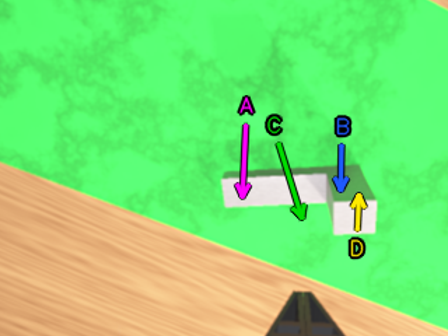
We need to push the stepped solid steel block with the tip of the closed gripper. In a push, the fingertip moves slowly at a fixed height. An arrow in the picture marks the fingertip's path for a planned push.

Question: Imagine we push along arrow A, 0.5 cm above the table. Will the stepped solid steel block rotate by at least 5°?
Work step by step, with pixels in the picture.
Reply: The push goes from (245, 125) to (242, 196).
In the picture, it goes mostly down.
The center of mass is at (315, 192). Projected to the push's height, it's at (313, 183).
The push's line passes left of the center of mass.
Pushing down, left of the center of mass, turns it counterclockwise.
Answer: Yes
